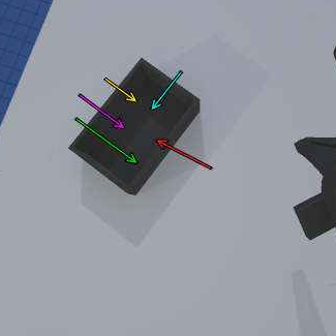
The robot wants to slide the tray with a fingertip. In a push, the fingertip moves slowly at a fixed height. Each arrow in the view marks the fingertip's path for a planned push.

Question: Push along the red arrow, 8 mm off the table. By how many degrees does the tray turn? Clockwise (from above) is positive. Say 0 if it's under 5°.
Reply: 0
